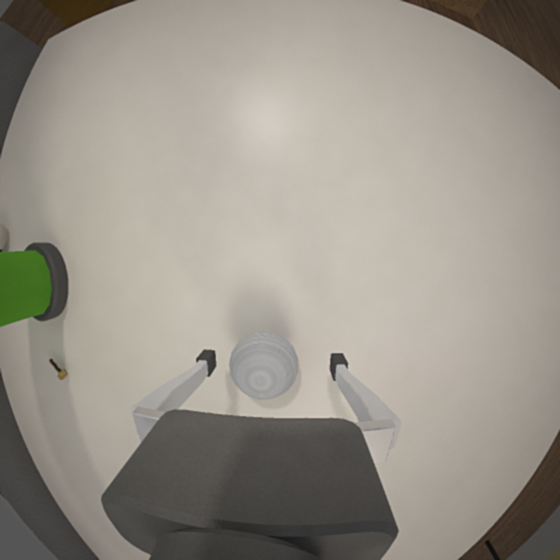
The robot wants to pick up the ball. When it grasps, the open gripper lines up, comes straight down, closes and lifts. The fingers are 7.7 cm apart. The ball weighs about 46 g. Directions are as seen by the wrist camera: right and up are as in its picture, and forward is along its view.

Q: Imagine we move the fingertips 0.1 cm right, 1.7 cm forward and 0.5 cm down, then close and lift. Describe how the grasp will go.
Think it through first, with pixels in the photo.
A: Open fingertips: (223, 358) and (326, 361)
Their height above the table: 3.1 cm
Way in: clear.
The fingers overlap it by 2.1 cm from their tips.
Width at the pads: 5.0 cm
Once gripped, the pads press on it about 10° from head-on.
Weight: about 46 g
Center of mass: (263, 365), 0.7 cm horizontally from the middle of where it's gripped
The pads can hold that.
Answer: It's held firmly, and lifts cleanly.
